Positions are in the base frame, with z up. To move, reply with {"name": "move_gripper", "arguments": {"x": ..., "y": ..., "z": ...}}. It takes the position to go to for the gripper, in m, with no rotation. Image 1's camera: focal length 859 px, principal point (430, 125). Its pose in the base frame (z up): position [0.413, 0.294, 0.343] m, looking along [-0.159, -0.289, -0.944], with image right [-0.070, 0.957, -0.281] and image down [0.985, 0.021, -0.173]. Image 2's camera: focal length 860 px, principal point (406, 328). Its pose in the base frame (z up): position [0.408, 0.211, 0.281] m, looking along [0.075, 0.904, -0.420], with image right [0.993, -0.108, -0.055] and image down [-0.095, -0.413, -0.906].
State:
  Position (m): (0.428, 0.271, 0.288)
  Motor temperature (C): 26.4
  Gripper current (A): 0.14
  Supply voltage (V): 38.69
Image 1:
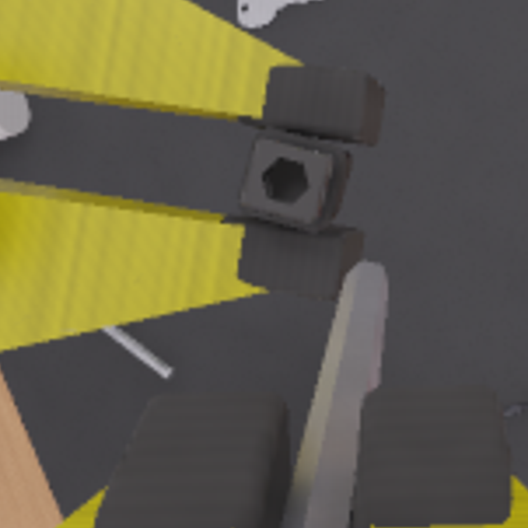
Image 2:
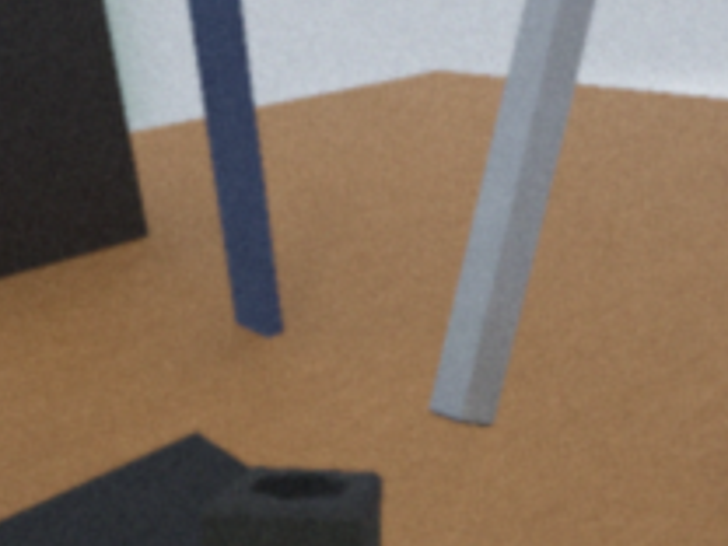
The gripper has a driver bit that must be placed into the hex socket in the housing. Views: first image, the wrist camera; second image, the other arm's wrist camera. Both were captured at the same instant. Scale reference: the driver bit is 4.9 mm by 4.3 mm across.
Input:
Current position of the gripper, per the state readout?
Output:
(0.428, 0.271, 0.288)
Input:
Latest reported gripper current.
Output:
0.14 A
